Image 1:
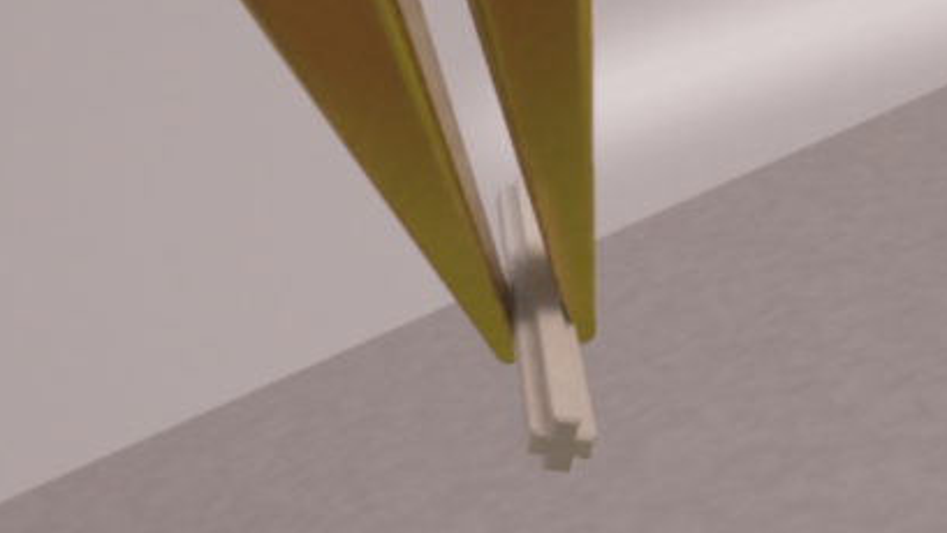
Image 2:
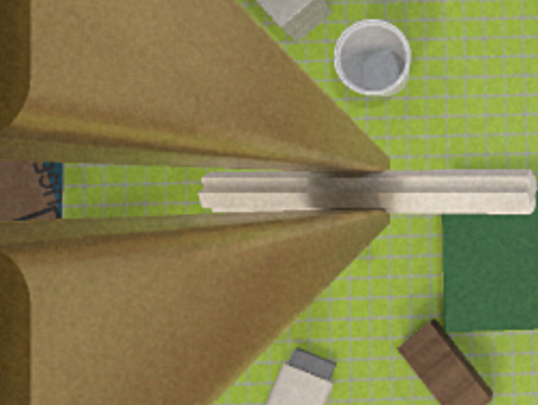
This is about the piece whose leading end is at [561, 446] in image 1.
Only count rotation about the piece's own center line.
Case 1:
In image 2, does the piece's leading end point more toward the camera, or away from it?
away
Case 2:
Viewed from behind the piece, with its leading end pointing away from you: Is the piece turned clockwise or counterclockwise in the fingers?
counterclockwise
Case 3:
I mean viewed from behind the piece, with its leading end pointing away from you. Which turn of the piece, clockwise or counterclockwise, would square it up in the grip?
clockwise
